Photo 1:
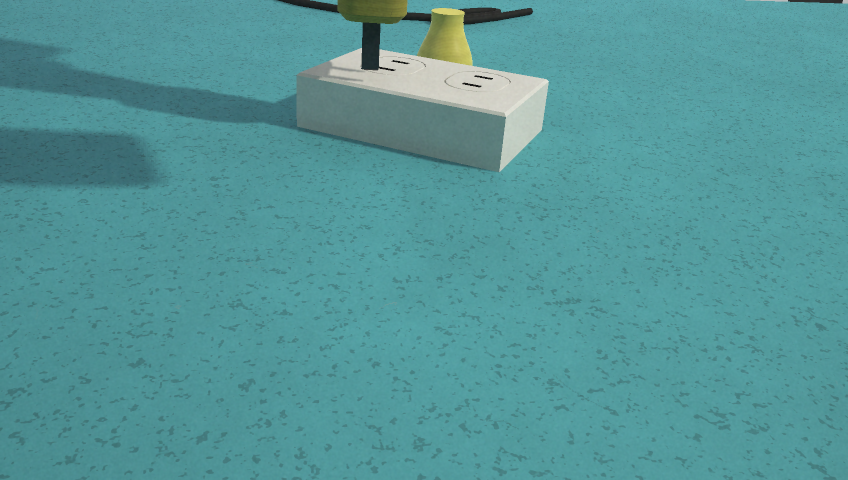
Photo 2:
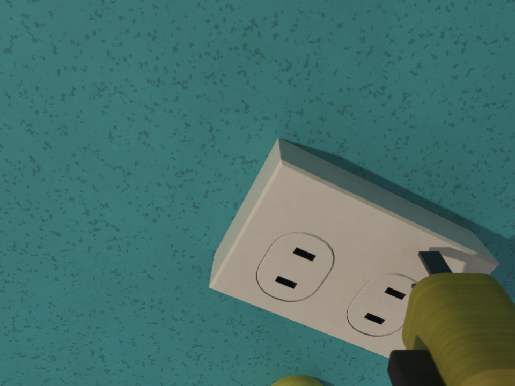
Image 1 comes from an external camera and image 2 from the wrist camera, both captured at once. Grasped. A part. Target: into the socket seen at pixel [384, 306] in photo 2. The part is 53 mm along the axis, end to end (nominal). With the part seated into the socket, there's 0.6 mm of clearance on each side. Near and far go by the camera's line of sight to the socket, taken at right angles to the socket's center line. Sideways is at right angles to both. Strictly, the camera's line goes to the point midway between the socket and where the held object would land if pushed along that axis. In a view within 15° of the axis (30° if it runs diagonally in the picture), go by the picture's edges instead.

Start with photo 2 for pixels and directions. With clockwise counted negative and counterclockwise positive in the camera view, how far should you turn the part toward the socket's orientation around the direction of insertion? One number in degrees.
-27°
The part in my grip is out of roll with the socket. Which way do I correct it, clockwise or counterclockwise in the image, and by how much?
Clockwise, by 27°.
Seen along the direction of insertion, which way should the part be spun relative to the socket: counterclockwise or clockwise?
It should be spun clockwise.
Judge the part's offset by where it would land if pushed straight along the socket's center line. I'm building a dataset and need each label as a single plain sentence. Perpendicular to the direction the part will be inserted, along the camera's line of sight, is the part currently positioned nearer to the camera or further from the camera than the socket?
It is positioned nearer to the camera.
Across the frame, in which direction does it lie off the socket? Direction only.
right
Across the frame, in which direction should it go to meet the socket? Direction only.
left
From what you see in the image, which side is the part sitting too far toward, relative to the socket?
The right
